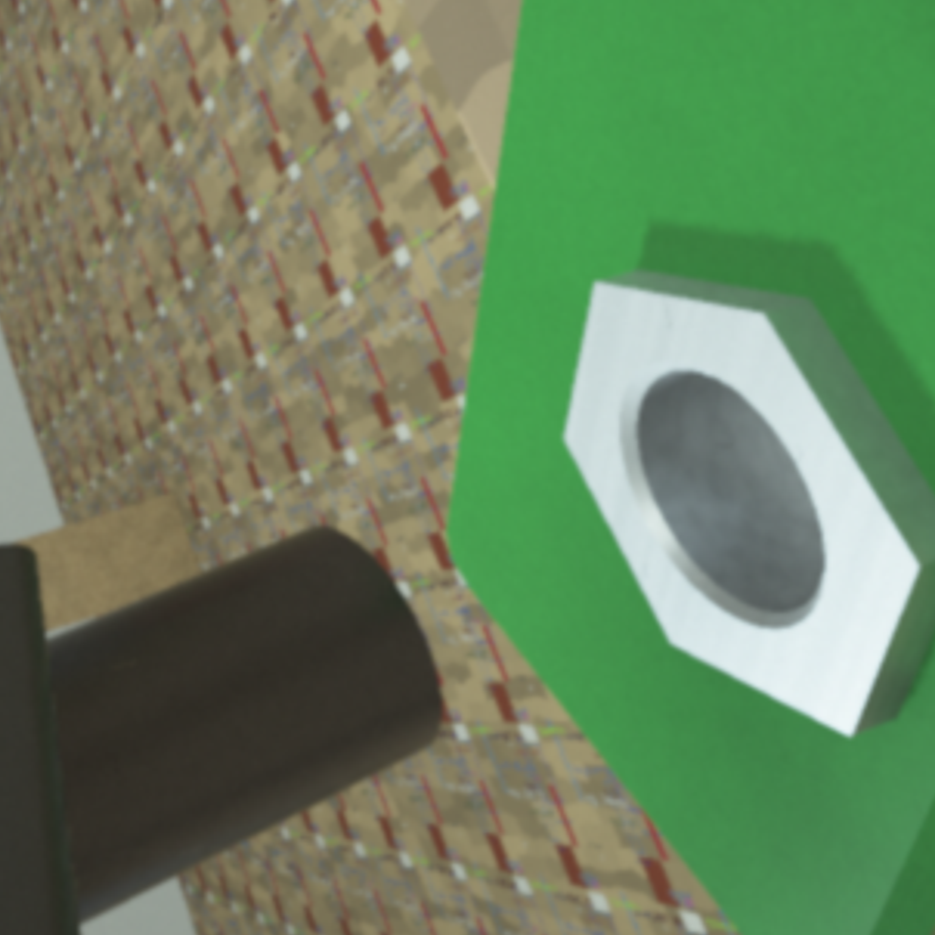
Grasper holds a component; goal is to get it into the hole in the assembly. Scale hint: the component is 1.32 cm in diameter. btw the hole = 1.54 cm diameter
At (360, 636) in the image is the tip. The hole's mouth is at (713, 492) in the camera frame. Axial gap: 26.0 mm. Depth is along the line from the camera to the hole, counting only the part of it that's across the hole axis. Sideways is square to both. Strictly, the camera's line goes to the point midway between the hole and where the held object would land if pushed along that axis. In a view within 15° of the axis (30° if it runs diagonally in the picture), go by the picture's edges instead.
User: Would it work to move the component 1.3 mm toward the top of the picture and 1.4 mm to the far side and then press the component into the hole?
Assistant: No. Swing the component's back end 5° toward the top of the picture and 7° to the far side, pivoting on its tip. Then make that move, and push it straight in.
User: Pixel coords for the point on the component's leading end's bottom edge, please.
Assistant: (417, 752)
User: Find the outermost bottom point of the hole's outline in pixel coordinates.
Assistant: (778, 615)
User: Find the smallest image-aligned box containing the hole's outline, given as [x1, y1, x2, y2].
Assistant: [627, 372, 814, 616]
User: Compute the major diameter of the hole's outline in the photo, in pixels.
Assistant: 271
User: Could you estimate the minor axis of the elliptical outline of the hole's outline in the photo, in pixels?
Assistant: 144
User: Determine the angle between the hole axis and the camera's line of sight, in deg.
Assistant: 56
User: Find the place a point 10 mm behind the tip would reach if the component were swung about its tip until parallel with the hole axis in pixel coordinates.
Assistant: (203, 689)
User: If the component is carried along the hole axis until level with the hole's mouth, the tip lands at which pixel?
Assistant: (737, 508)
